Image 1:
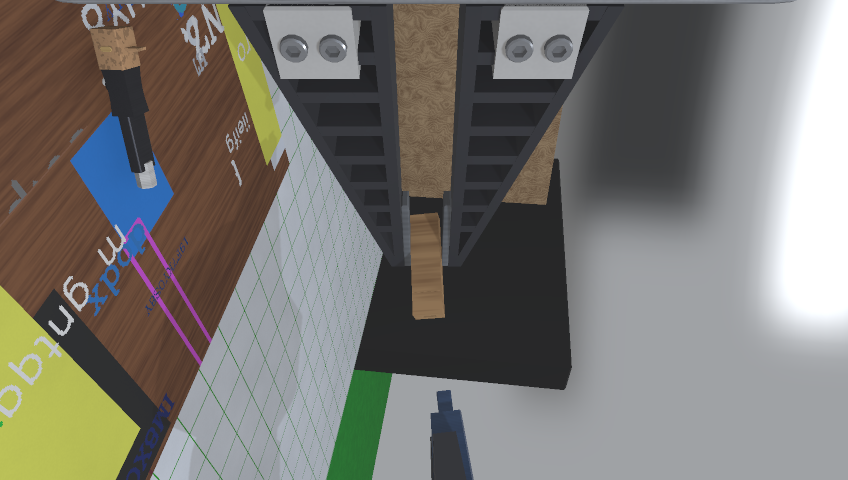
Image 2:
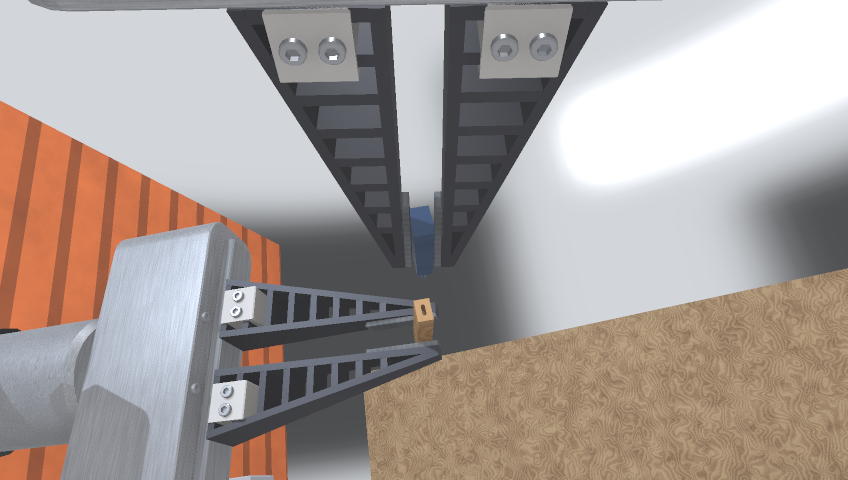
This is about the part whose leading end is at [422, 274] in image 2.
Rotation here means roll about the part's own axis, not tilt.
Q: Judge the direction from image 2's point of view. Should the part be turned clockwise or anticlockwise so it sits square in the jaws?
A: clockwise
